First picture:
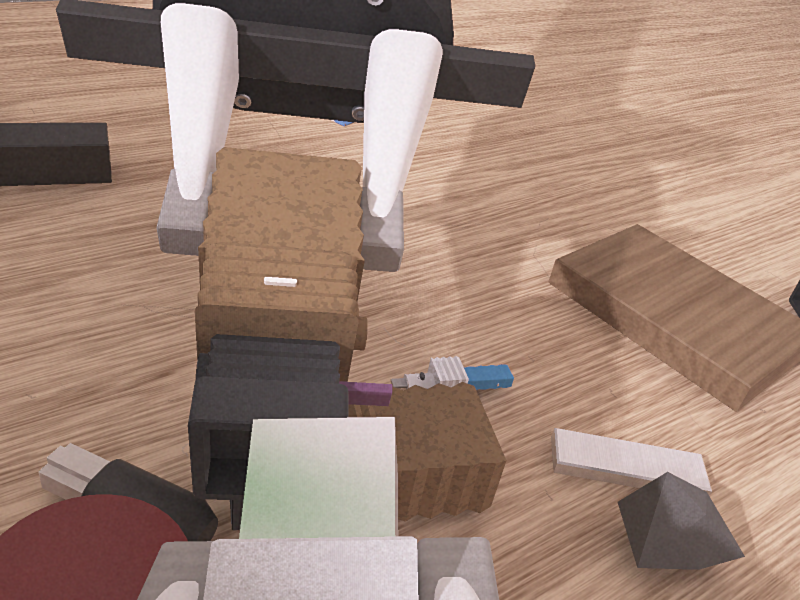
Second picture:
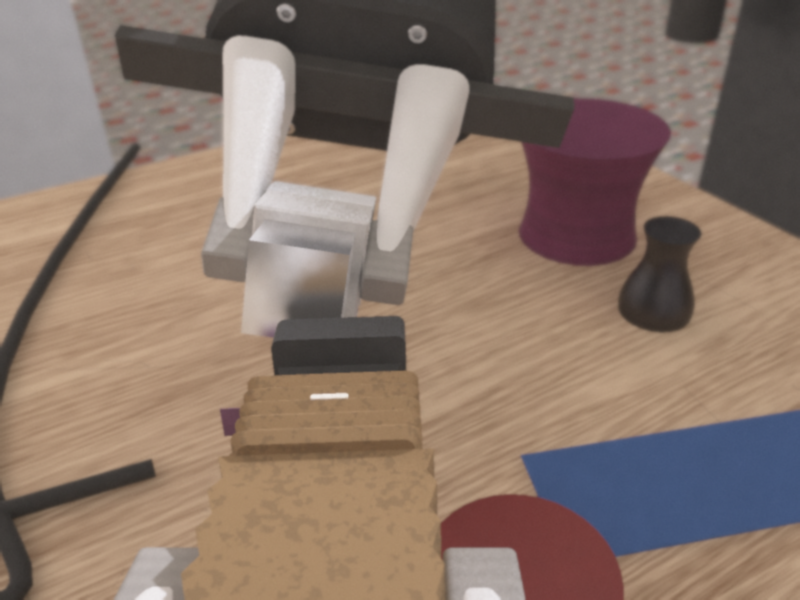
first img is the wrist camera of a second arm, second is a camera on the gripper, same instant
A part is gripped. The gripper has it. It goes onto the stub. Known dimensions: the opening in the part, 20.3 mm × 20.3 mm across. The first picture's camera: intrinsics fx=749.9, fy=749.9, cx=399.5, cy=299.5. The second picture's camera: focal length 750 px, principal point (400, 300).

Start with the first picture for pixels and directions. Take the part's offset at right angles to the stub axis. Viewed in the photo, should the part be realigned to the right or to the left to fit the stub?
Right
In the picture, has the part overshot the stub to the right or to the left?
It has overshot to the left.
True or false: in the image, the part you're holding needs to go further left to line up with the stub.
False
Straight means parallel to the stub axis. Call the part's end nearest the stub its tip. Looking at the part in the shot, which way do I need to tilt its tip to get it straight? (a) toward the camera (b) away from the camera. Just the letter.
b
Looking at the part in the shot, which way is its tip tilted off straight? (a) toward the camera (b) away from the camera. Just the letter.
a
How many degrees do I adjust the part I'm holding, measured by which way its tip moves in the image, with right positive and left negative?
-2°
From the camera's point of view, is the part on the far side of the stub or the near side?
The far side
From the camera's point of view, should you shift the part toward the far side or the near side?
The near side
